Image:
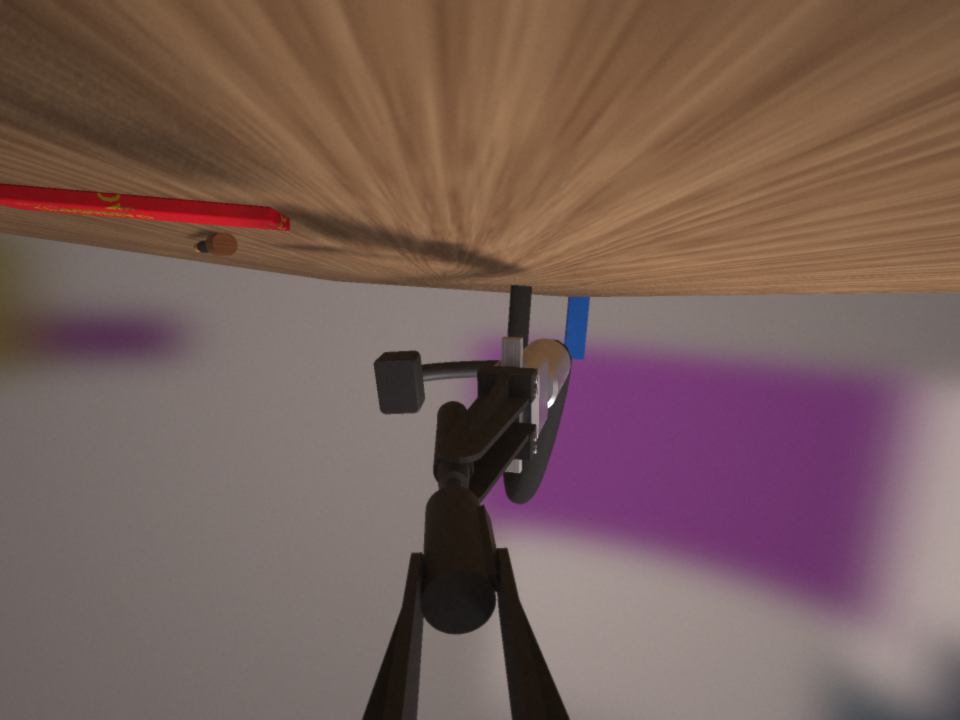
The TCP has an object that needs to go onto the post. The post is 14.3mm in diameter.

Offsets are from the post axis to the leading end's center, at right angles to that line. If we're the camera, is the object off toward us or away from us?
toward us
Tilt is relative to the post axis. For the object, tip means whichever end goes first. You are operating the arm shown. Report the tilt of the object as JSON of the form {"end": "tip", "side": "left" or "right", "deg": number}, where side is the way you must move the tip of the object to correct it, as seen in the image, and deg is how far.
{"end": "tip", "side": "right", "deg": 2}
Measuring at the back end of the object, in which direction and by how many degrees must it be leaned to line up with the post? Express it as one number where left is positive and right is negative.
+2°
